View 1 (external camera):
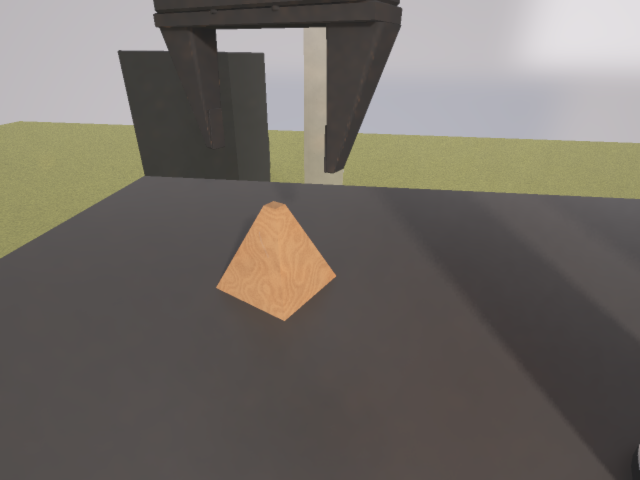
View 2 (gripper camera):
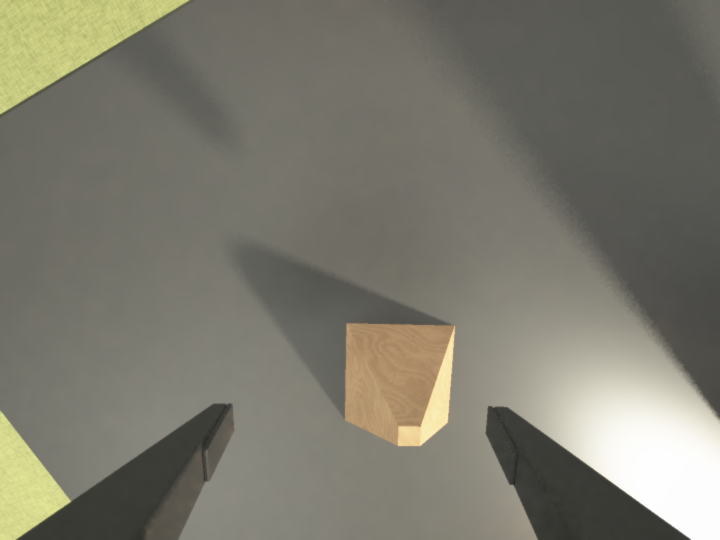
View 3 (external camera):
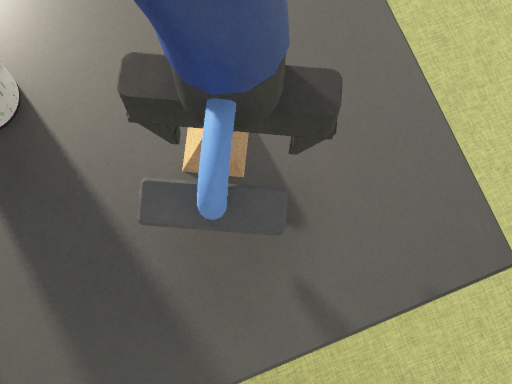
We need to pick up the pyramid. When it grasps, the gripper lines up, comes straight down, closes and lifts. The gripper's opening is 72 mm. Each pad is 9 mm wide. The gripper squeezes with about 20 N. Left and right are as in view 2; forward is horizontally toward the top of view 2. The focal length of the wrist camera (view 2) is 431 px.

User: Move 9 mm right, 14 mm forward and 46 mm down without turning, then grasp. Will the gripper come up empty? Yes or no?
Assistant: Yes

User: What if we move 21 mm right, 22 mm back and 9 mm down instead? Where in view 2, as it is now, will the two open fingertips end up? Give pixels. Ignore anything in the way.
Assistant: (312, 464) and (540, 467)

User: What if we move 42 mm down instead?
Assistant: (265, 355) and (455, 357)

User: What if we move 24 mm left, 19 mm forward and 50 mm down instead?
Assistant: (206, 300) and (391, 302)
